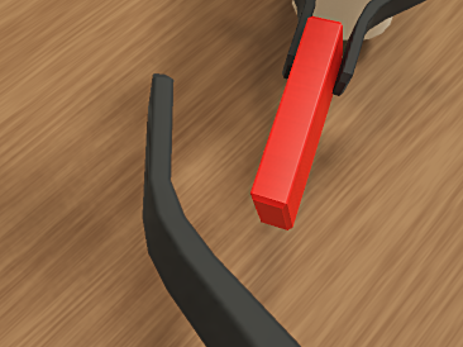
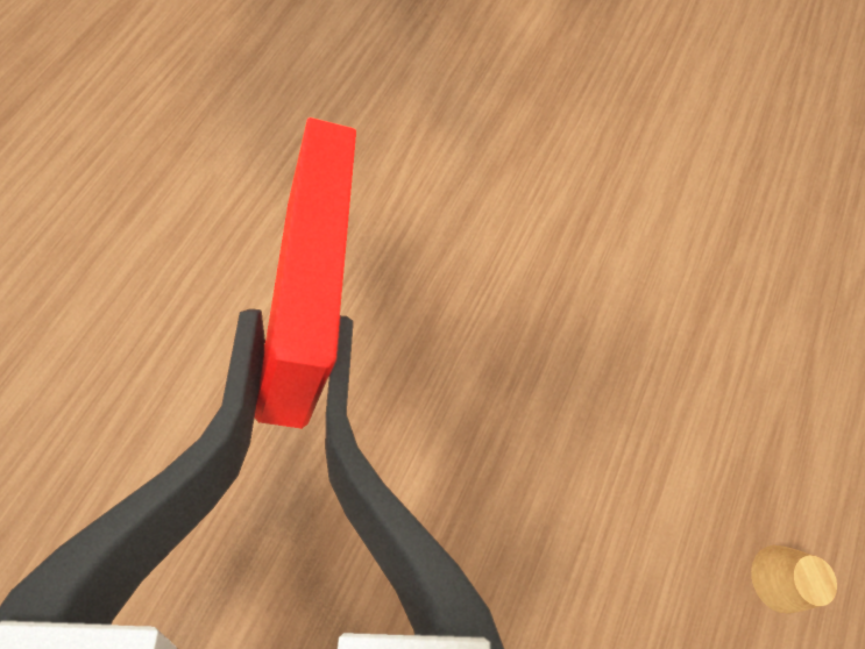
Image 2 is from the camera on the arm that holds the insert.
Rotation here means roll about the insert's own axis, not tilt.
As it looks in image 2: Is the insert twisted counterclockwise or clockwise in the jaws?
clockwise

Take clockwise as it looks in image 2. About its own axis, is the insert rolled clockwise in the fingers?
yes

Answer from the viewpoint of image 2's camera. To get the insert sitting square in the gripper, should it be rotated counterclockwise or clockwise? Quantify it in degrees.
counterclockwise, 11°

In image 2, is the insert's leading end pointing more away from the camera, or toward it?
away
